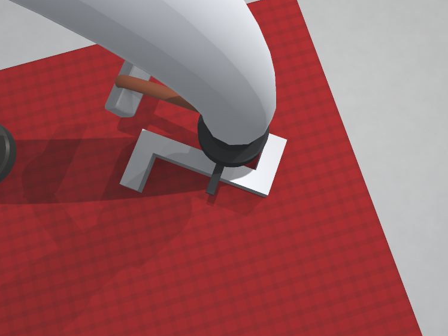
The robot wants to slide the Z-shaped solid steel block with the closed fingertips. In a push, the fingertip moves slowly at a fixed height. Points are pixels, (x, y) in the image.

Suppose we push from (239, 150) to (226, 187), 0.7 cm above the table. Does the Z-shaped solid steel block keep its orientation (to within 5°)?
No.
